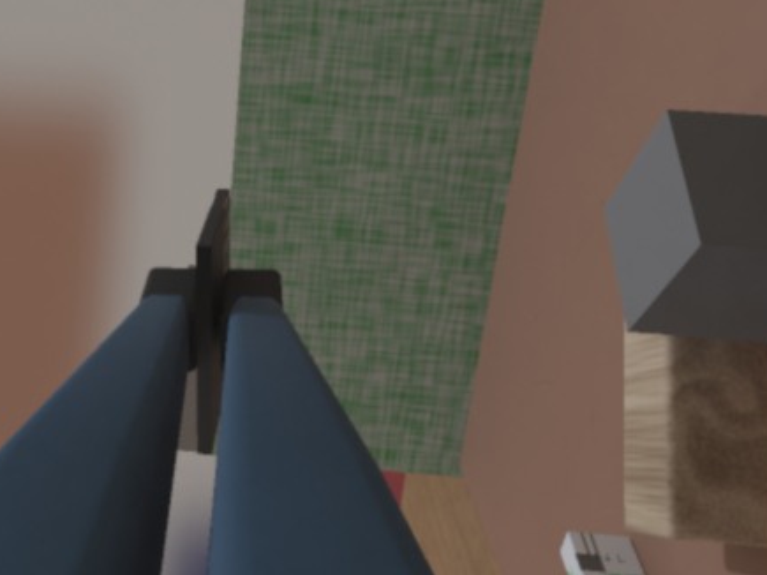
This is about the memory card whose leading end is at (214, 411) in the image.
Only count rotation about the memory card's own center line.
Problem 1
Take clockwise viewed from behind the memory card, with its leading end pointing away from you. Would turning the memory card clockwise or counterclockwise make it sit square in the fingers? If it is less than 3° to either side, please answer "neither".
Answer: counterclockwise
